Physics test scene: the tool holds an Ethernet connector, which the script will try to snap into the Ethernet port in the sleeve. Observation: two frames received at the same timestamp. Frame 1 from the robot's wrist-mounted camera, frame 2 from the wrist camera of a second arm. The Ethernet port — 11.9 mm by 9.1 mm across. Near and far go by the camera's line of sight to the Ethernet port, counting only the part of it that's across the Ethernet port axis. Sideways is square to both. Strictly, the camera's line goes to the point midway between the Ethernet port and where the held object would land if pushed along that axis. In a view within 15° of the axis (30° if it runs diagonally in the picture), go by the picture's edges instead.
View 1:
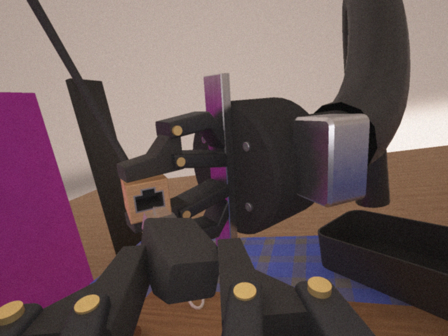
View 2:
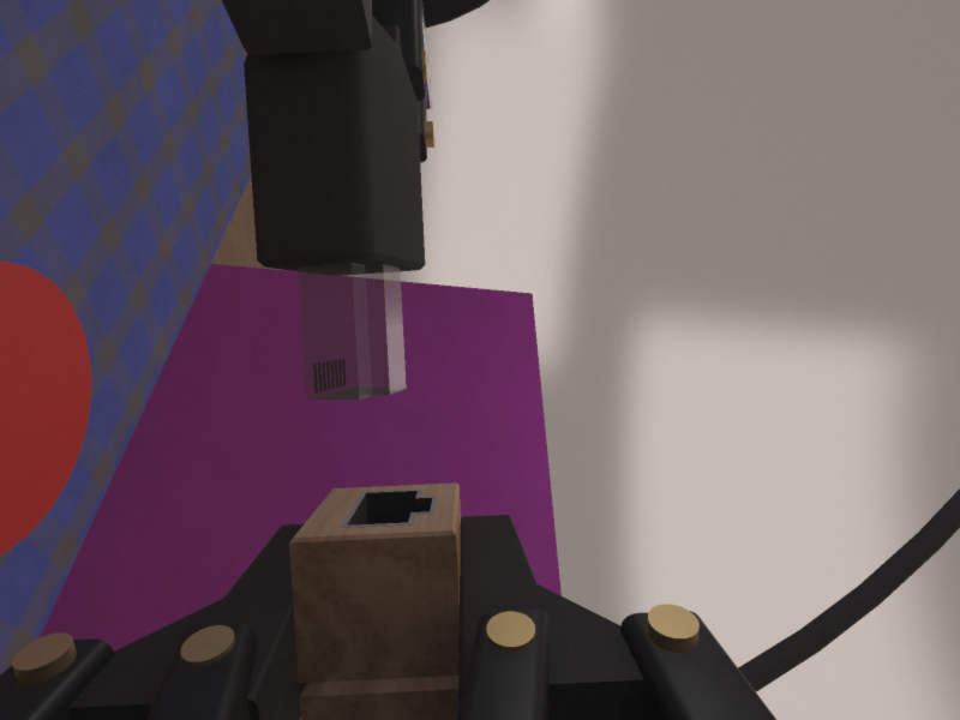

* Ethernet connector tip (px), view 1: (157, 219)
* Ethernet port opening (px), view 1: (149, 201)
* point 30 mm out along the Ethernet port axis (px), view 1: (167, 229)
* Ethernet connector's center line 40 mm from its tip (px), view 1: (191, 276)
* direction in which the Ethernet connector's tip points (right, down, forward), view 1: [-0.44, -0.21, 0.87]
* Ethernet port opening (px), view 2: (385, 506)
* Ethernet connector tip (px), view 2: (356, 393)
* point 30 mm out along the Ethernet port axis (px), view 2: (371, 260)
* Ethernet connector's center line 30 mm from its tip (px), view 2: (341, 140)
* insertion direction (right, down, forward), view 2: [0.04, 1.00, 0.07]
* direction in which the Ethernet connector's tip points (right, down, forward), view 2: [0.04, 1.00, 0.07]
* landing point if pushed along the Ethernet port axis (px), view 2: (362, 507)
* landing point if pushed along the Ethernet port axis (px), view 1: (150, 207)
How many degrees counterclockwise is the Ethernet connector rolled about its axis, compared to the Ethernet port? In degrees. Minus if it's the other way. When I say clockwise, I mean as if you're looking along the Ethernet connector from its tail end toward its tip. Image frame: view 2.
-15
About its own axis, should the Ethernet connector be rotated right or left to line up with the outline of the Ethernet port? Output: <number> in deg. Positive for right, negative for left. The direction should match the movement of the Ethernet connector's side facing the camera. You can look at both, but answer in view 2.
+15
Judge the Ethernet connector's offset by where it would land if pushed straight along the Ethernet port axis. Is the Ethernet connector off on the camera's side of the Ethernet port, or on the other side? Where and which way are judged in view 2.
the other side
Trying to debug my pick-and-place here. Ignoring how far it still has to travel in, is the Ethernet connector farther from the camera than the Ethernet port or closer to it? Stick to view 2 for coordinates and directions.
Farther
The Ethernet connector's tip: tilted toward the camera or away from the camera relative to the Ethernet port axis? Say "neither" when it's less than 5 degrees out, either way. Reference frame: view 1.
neither
